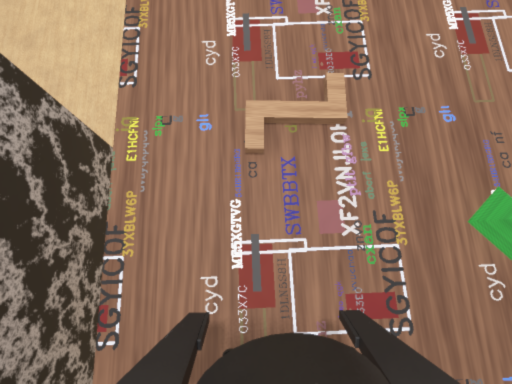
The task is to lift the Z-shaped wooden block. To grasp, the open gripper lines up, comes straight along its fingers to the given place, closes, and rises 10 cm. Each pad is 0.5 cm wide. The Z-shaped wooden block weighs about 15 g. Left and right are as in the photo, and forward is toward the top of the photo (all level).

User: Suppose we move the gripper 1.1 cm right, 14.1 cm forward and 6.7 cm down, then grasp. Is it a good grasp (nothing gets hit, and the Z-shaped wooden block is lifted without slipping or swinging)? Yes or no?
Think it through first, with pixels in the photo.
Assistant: Open fingertips: (240, 125) and (317, 125)
Their height above the table: 0.9 cm
Way in: clear.
The fingers overlap it by 0.3 cm from their tips.
Width at the pads: 1.5 cm
Once gripped, the pads press on it head-on.
Weight: about 15 g
Center of mass: (295, 112)
The pads can hold that.
Answer: Yes

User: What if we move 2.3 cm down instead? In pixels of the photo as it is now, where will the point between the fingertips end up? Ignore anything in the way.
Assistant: (271, 308)

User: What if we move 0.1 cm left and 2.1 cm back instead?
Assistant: (272, 360)

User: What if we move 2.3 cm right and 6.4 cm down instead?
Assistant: (300, 300)

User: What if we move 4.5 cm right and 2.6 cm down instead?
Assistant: (346, 308)

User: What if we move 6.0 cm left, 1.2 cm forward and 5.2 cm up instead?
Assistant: (111, 302)

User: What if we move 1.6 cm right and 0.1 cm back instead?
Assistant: (305, 316)

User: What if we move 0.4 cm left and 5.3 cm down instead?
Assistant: (262, 302)
